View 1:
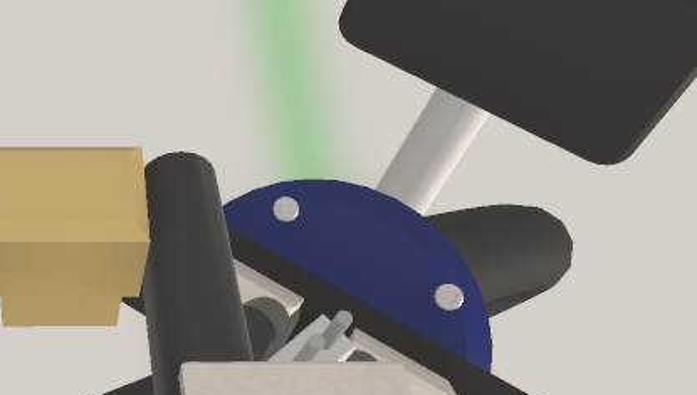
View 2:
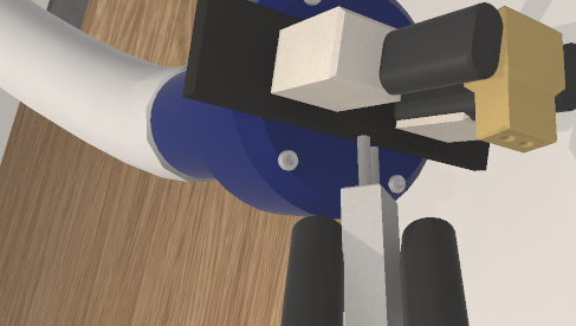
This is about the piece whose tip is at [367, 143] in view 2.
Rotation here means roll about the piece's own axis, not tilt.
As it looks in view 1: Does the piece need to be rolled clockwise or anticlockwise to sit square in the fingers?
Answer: anticlockwise
